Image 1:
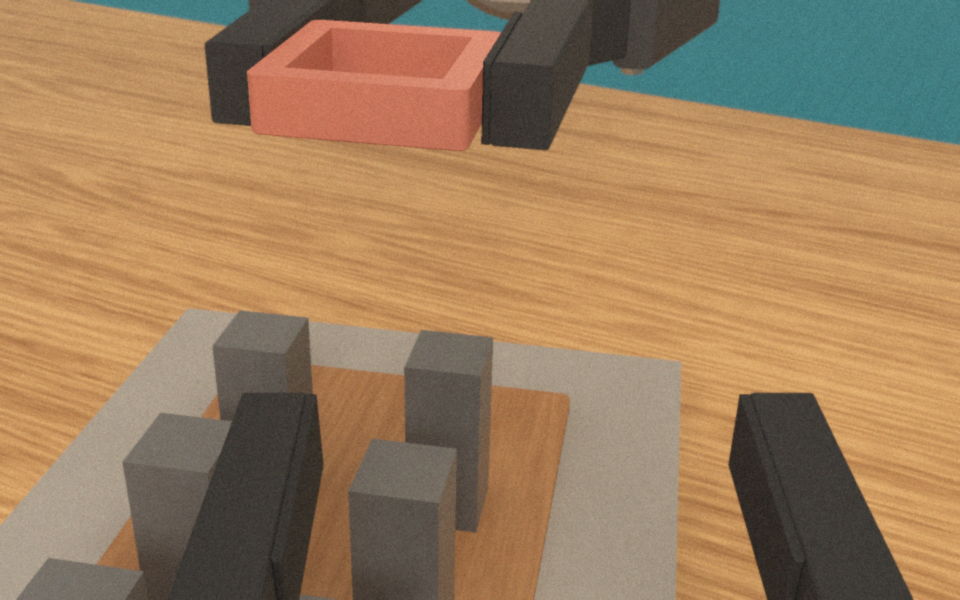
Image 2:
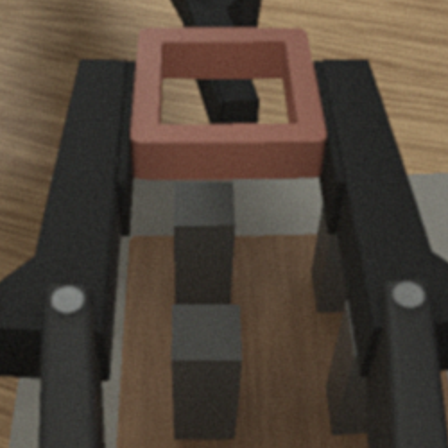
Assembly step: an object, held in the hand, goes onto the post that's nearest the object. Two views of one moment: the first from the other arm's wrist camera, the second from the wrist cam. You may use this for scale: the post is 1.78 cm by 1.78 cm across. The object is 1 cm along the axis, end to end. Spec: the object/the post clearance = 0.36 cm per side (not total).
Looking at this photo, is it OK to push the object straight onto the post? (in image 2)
Yes. It's lined up and straight, so guide it straight on.
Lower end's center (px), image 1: (384, 108)
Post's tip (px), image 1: (403, 469)
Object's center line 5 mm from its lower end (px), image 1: (383, 79)
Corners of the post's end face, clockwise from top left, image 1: (372, 438), (456, 448), (438, 503), (348, 491)
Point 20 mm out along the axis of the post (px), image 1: (402, 384)
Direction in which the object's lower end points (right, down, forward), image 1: [-0.02, 0.88, 0.47]
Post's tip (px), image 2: (206, 331)
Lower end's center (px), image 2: (224, 118)
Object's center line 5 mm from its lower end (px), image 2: (225, 98)
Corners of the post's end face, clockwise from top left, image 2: (172, 304), (239, 304), (242, 360), (171, 360)
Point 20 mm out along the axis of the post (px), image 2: (207, 286)
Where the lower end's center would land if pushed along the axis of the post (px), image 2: (216, 331)
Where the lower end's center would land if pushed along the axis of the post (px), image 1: (391, 468)
